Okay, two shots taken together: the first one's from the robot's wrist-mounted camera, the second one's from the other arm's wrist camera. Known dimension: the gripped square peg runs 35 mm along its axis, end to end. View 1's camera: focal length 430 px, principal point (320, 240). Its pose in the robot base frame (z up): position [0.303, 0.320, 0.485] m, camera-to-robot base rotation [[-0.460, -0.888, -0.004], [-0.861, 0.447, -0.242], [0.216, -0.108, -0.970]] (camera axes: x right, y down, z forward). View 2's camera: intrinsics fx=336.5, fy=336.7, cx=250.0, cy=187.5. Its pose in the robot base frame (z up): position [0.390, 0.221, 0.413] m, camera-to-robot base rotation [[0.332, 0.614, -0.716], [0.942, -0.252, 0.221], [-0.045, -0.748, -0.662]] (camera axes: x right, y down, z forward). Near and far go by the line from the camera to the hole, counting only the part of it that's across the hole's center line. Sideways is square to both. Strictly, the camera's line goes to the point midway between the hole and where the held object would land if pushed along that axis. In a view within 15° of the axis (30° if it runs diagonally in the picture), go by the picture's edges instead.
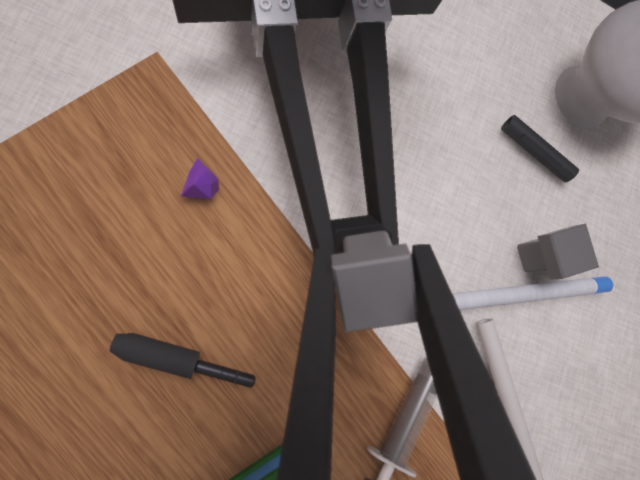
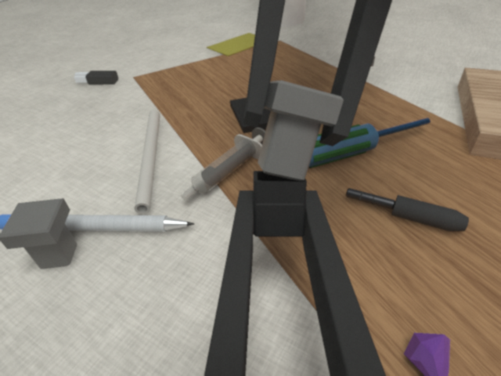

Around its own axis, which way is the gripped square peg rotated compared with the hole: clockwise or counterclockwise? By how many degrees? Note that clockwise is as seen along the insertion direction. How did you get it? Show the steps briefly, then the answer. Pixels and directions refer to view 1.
Across its tip, its midline runs from (347, 256) to (387, 250)
Matched to the hole, that would run from (347, 254) to (387, 252)
So it's rolled about 7° counterclockwise
So: counterclockwise, 7°

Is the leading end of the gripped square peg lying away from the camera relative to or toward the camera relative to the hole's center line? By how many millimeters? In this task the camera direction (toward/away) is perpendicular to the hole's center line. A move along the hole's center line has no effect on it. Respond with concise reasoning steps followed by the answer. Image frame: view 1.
View 1: tip at (367, 253), hole at (366, 260)
View 2: tip at (279, 172), hole at (278, 175)
Let g be the gap along the axis, d the offset away from view 1's camera, and s the offset to the right in view 1
s ≈ 2.1 mm
In view 1 it looks -1.9 mm out along the axis: 0.51 g + 0.86 d - 0.01 s = -1.9
In view 2 it looks 1.4 mm out along the axis: 0.98 g + 0.17 d - 0.14 s = 1.4
Solving: g = 2.3 mm, d = -3.6 mm
So: toward, 3.6 mm

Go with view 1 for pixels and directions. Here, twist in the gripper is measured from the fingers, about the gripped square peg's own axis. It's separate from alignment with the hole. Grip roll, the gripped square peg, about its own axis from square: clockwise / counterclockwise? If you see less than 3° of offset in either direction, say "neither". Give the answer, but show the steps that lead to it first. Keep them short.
Across its tip, its midline runs from (347, 256) to (387, 250)
Square in the fingers, that would run from (347, 254) to (387, 252)
So it's rolled about 7° counterclockwise
So: counterclockwise

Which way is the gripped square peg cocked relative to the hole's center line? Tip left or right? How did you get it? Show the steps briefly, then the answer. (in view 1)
Tip at (367, 253)
30 mm back along its center line: (375, 289)
If it were straight, that would be at (396, 287)
The difference has a component of 17.6 px left
At about 3.02 px/mm, that's 17.6 / 3.02 = 5.8 mm
Its rear end leans asin(5.8 / 30) = 11° that way, so its tip points right
So: right
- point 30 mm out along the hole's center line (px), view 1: (394, 295)
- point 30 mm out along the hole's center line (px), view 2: (279, 104)
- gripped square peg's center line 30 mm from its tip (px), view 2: (299, 100)
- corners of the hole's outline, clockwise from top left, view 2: (256, 171), (296, 171), (302, 180), (257, 180)
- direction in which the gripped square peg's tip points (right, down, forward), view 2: [-0.24, 0.94, 0.25]
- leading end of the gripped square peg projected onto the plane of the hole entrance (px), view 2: (279, 177)
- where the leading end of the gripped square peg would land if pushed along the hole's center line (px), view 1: (365, 251)
